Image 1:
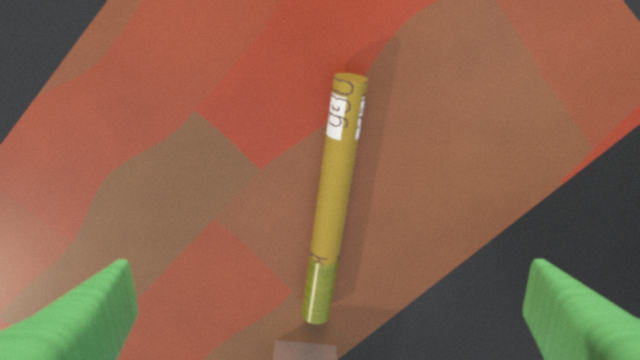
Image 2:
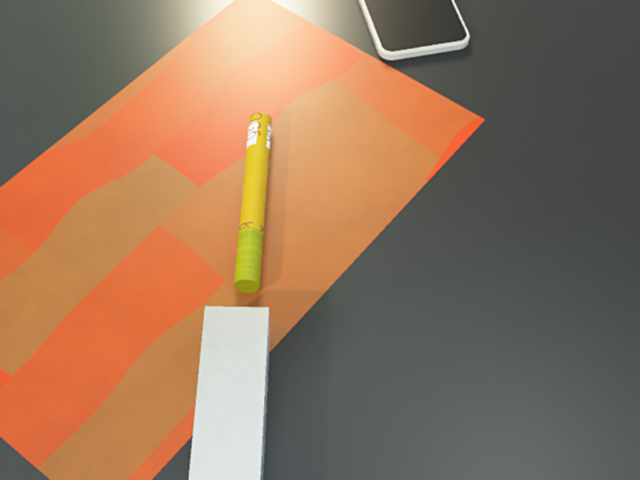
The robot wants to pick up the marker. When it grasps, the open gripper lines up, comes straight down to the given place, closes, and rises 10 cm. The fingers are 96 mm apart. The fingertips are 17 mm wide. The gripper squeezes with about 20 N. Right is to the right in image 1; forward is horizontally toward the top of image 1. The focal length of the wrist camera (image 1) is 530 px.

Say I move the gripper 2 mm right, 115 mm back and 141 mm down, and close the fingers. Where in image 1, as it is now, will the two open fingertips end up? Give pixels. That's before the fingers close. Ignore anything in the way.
(247, 302) and (414, 302)

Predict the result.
It's held firmly, and lifts cleanly.

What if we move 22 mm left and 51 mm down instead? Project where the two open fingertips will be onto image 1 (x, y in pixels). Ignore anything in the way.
(119, 194) and (408, 193)

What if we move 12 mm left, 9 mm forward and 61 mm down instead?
(155, 158) and (435, 157)

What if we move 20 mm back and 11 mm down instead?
(157, 323) and (501, 324)

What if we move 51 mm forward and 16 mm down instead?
(124, 66) and (540, 63)

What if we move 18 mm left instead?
(63, 286) and (454, 286)

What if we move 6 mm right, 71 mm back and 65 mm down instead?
(225, 333) and (458, 333)
